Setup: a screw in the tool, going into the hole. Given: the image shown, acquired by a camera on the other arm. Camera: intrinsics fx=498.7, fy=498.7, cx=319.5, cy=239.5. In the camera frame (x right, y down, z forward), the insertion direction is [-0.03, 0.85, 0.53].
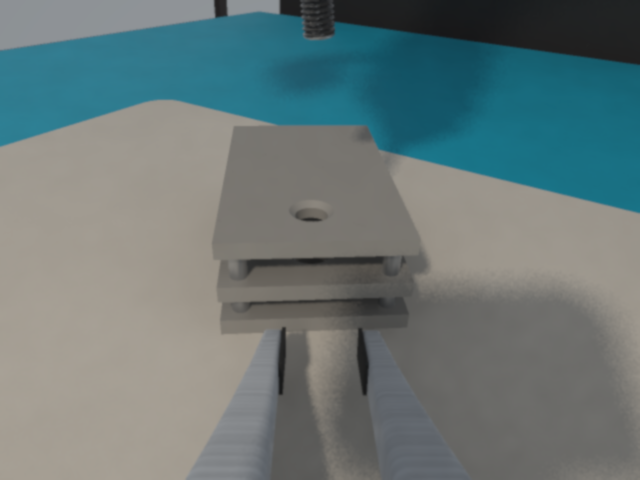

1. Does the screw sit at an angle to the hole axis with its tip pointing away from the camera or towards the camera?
Away

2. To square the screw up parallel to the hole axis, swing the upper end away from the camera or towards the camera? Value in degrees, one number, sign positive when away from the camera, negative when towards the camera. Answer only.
5

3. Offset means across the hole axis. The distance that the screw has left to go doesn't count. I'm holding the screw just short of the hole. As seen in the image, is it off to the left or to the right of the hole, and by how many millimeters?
To the right, 1.0 mm

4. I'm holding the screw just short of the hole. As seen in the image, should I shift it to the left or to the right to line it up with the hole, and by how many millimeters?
To the left, 1.0 mm

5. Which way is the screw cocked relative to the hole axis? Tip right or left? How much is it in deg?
Right, 6°

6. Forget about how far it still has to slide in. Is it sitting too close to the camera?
No

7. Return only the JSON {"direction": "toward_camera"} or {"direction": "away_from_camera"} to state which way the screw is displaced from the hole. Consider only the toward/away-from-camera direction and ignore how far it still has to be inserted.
{"direction": "away_from_camera"}
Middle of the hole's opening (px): [311, 210]
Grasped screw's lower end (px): [319, 35]
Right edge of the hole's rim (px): [328, 210]
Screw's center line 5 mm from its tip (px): [317, 13]
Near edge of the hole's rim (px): [311, 218]
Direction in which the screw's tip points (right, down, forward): [0.07, 0.79, 0.60]
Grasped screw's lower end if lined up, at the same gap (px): [315, 40]
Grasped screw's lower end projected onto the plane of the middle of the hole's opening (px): [315, 201]
